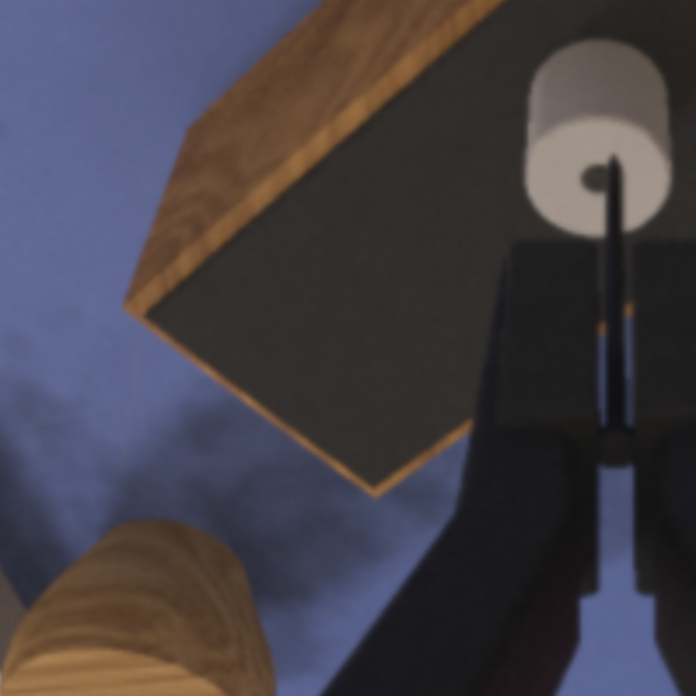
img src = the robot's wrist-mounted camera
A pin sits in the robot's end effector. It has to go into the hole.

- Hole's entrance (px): [598, 179]
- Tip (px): [613, 154]
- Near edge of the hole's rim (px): [598, 164]
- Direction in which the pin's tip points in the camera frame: [0.01, -0.51, 0.86]
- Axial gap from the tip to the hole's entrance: 2.3 mm
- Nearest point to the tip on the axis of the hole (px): [598, 191]
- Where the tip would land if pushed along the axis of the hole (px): [613, 141]
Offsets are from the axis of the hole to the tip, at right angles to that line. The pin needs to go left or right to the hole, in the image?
Left
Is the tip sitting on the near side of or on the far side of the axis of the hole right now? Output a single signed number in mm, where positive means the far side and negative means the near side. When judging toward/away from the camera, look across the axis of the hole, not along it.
-4.4
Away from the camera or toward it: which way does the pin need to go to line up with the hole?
away
